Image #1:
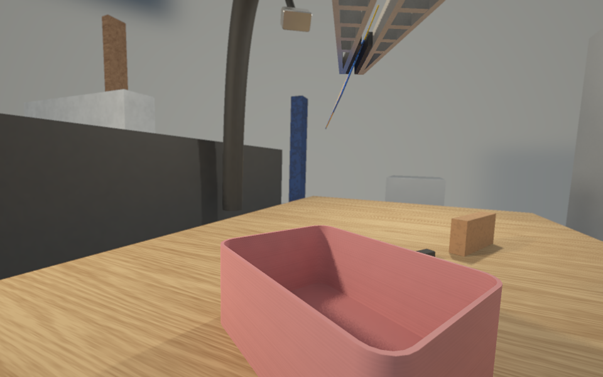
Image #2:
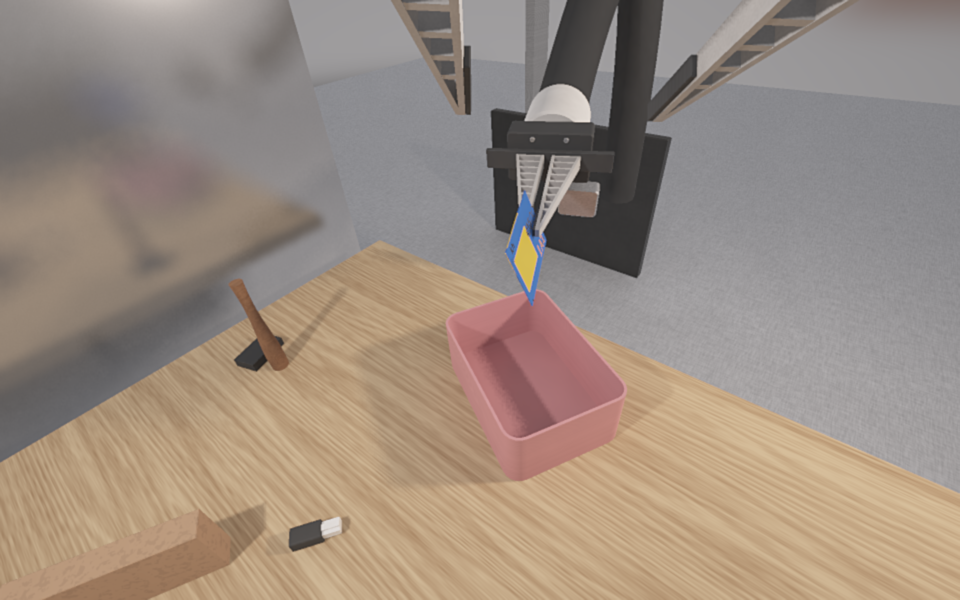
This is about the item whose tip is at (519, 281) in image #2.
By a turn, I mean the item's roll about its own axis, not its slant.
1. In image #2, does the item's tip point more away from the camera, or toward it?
Toward

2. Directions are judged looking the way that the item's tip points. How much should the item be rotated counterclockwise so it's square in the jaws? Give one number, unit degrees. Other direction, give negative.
+21

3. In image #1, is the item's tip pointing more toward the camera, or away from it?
Away
